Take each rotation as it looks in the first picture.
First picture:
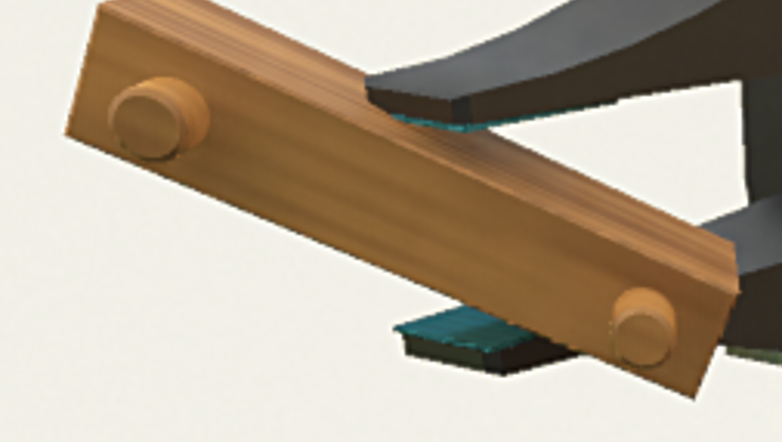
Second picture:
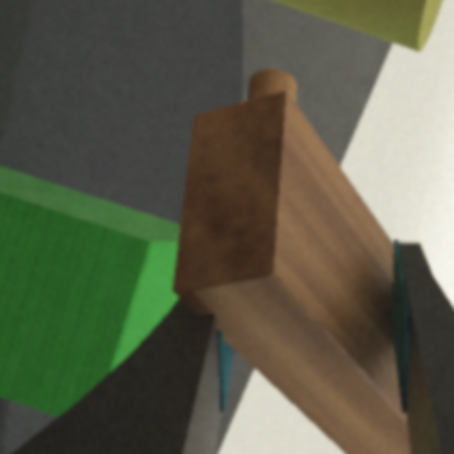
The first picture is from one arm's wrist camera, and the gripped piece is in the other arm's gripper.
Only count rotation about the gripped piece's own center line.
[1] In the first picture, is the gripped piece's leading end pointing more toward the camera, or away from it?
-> toward
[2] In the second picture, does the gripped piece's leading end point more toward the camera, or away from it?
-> away
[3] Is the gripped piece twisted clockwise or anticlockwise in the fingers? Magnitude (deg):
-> 24 degrees clockwise
